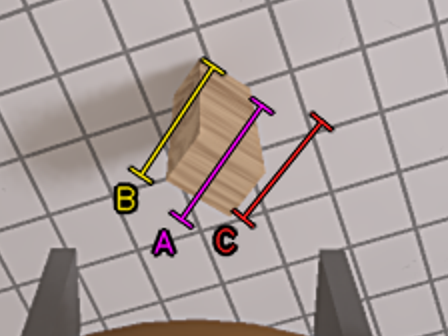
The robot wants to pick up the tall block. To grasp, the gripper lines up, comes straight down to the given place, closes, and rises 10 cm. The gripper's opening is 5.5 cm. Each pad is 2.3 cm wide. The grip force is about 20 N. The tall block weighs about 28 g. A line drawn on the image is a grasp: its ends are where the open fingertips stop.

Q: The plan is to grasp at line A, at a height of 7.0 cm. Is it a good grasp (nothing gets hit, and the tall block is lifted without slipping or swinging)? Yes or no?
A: Yes
